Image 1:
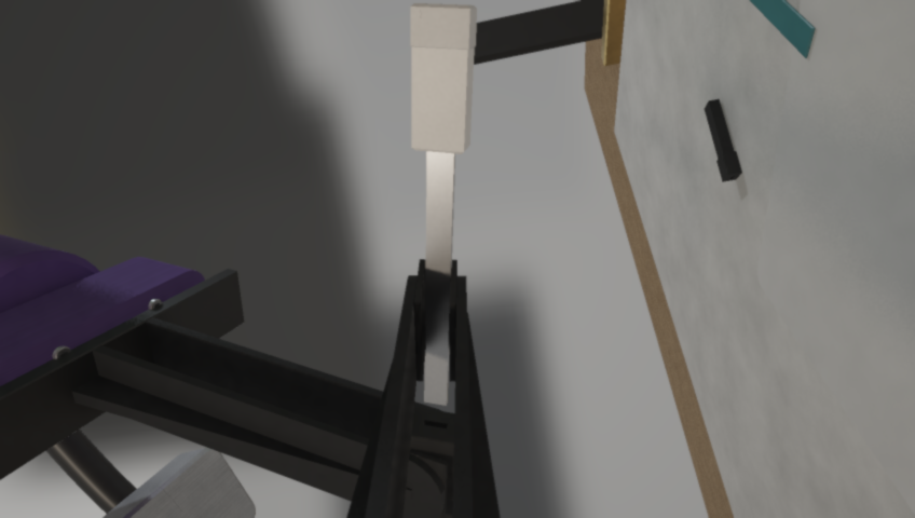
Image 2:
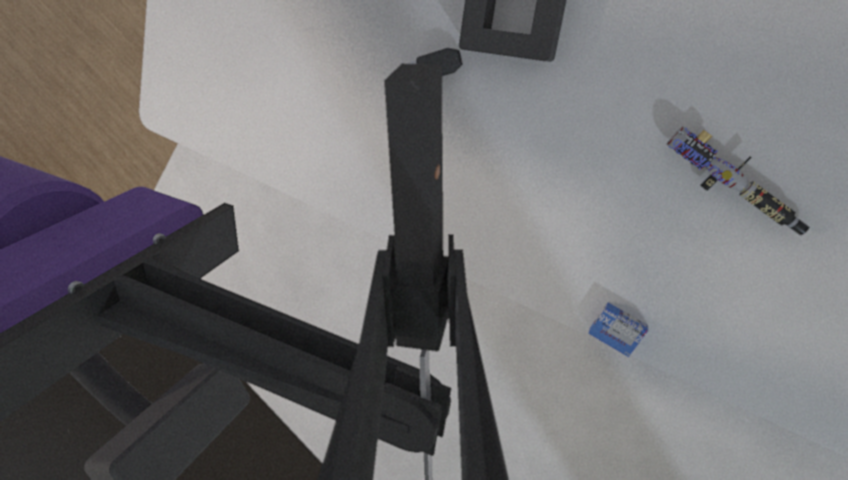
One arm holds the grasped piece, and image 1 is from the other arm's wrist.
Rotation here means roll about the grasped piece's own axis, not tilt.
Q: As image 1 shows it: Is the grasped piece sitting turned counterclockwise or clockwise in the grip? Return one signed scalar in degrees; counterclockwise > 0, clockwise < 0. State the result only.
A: 10.8
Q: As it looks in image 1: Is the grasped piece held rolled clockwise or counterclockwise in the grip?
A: Counterclockwise
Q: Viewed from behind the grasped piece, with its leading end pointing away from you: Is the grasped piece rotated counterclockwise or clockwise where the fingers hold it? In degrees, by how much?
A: 10.8° clockwise
